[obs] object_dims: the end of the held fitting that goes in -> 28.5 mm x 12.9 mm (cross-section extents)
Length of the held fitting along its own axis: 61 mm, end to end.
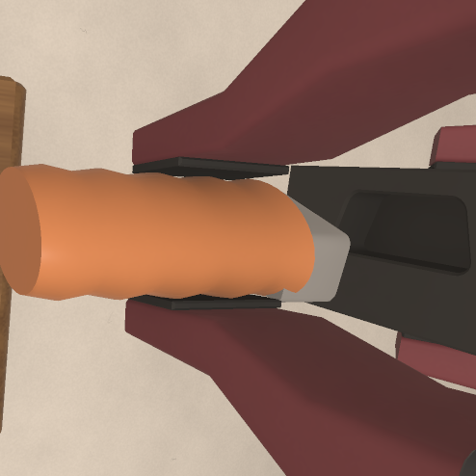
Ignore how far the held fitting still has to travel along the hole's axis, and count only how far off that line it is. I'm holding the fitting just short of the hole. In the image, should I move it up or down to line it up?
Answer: up
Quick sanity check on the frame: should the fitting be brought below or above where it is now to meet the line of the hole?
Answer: Above
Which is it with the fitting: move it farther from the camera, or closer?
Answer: Move it closer to the camera, 5.1 mm.
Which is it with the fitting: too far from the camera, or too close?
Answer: Too far from the camera, 5.1 mm.
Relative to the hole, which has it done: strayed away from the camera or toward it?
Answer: away
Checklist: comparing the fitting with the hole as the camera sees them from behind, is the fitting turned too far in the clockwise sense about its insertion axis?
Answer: Yes
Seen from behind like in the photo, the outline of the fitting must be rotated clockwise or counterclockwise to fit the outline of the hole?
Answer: counterclockwise
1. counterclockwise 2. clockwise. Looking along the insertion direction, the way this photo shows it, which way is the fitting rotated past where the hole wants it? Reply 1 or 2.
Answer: 2
